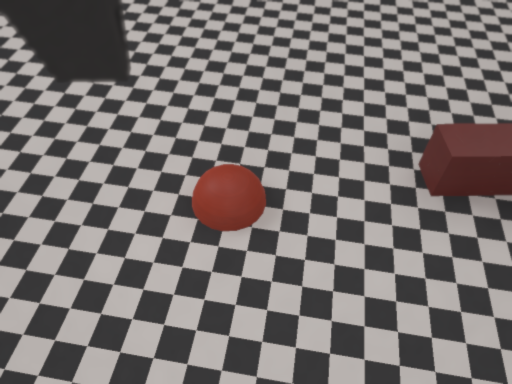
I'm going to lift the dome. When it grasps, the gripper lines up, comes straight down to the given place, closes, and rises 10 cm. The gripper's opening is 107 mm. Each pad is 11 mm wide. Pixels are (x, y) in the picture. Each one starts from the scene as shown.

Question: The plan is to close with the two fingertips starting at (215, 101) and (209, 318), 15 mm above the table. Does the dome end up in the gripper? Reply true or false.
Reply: false

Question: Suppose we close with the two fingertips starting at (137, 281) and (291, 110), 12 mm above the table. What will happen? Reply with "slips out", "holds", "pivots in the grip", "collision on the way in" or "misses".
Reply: slips out
